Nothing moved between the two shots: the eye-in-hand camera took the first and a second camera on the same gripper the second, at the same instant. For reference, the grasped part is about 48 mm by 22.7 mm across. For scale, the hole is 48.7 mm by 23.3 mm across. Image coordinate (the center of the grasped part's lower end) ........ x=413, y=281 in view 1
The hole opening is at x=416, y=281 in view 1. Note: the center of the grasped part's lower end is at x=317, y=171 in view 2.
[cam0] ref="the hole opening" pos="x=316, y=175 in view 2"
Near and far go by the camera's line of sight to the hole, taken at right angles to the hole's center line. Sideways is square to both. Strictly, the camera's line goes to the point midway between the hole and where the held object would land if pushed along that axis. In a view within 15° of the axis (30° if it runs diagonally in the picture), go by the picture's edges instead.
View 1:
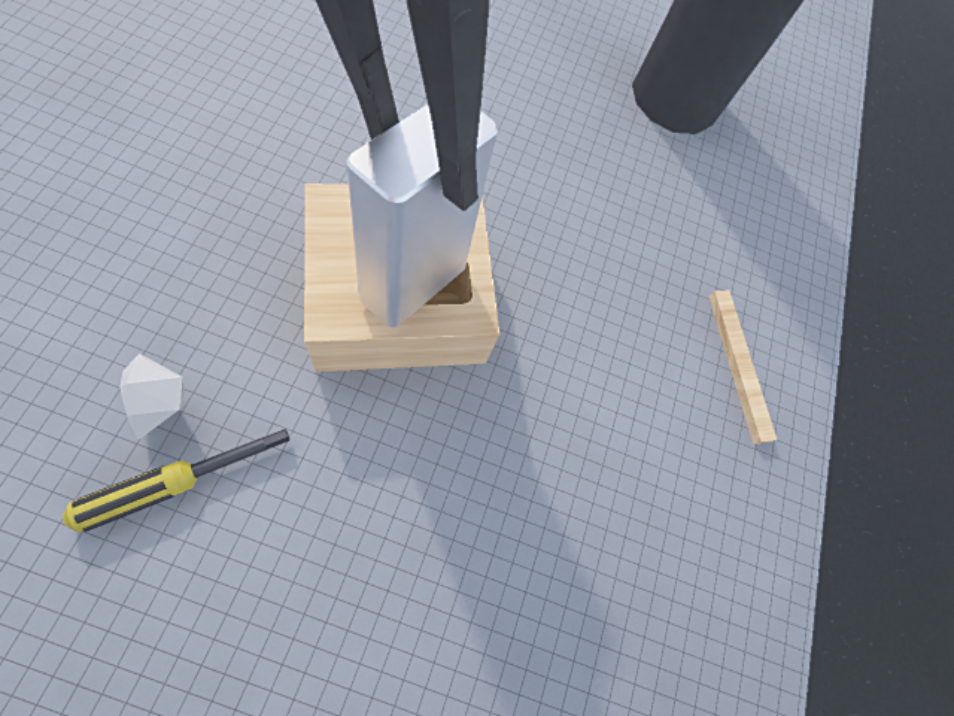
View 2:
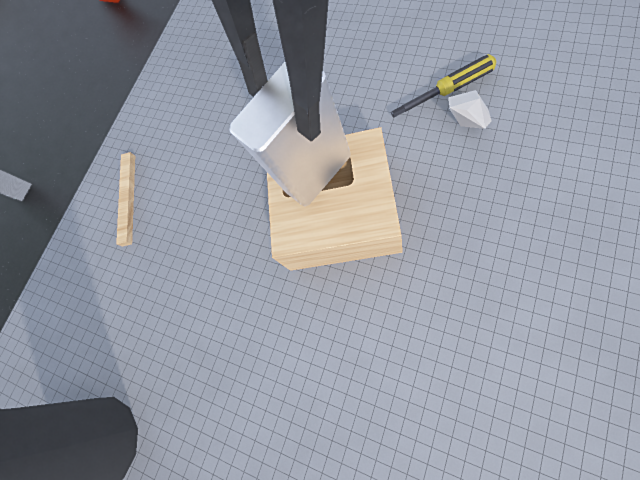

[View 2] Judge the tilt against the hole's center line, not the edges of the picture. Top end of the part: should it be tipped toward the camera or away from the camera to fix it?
away
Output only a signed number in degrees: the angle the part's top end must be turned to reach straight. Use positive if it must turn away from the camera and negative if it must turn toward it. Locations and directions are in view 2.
4
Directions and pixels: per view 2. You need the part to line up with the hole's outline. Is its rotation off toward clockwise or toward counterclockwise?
It's off toward counterclockwise.
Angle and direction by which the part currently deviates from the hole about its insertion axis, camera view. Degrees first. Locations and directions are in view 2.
42° counterclockwise
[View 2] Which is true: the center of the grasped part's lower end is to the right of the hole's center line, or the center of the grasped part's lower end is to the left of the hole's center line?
right
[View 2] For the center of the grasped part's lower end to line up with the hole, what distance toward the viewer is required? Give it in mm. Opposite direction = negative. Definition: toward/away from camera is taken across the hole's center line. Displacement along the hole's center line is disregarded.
0.9
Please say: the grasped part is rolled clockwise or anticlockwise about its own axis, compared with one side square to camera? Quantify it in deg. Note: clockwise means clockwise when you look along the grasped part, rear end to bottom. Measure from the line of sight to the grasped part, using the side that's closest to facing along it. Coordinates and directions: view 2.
21 degrees anticlockwise
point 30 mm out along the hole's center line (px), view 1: x=420, y=245
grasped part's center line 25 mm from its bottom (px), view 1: x=416, y=248
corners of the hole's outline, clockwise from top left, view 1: x=359, y=258, x=468, y=257, x=473, y=303, x=361, y=306
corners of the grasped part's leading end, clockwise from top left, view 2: x=328, y=137, x=351, y=153, x=306, y=207, x=283, y=189
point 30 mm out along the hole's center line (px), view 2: x=304, y=152
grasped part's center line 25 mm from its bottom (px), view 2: x=307, y=155
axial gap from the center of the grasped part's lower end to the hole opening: 2.8 mm
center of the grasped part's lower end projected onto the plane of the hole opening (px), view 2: x=318, y=173
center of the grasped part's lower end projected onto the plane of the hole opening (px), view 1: x=413, y=284
